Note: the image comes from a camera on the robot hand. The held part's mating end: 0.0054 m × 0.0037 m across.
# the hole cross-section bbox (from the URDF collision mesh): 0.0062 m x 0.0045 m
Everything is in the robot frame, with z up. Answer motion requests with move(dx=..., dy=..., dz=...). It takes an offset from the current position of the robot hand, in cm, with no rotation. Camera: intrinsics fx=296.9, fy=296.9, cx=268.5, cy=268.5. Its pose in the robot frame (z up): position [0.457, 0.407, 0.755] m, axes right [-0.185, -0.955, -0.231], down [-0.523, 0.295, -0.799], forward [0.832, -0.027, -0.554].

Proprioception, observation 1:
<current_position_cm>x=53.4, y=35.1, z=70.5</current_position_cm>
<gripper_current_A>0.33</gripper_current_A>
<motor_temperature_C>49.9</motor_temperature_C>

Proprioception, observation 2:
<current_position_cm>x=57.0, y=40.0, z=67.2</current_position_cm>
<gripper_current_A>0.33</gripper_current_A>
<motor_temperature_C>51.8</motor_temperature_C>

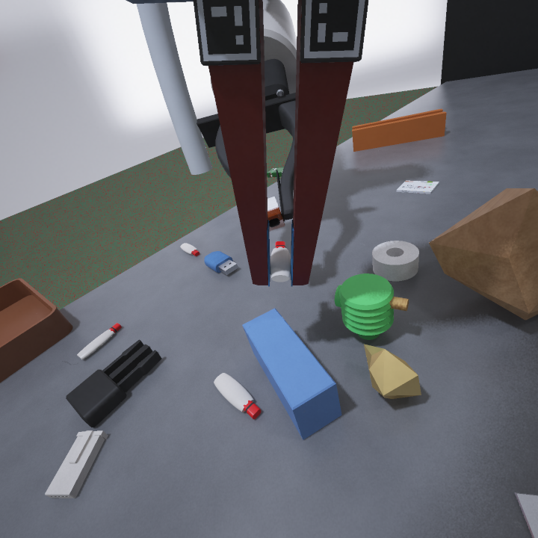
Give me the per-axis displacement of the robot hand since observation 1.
x=3.6, y=4.9, z=-3.3
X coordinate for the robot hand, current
57.0 cm
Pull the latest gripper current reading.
0.33 A
